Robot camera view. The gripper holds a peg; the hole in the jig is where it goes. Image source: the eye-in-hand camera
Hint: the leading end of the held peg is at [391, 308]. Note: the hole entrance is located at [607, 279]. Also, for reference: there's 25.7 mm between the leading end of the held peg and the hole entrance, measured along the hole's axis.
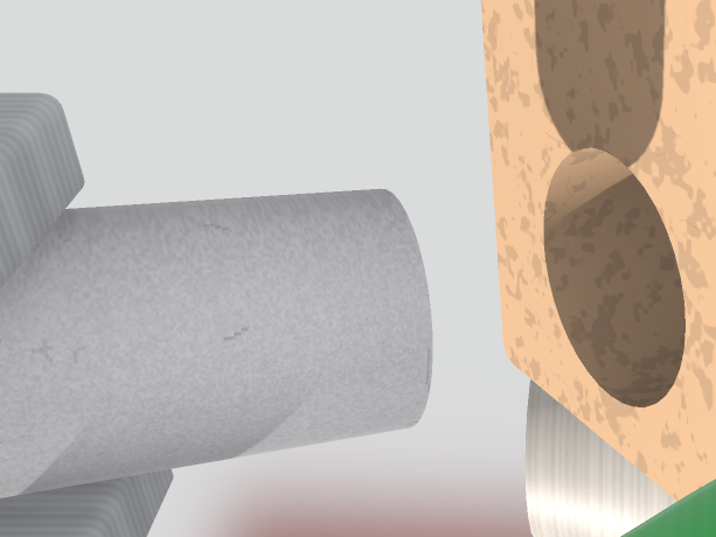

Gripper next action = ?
Swing the peg's rear end 7 degrees down in the image, pivoting on its tip. Shift the peg 3 mm down in the image and 3 mm closer to the camera. Then guide it straight in.

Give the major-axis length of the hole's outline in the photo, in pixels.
266 px

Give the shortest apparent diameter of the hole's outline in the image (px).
128 px

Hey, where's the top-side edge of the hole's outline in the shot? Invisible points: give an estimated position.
[574, 151]

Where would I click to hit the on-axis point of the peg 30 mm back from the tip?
[95, 343]

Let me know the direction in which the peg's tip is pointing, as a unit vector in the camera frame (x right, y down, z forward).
[0.88, -0.10, 0.46]

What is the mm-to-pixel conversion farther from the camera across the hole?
4.0

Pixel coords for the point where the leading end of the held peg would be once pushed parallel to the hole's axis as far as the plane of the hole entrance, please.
[589, 258]
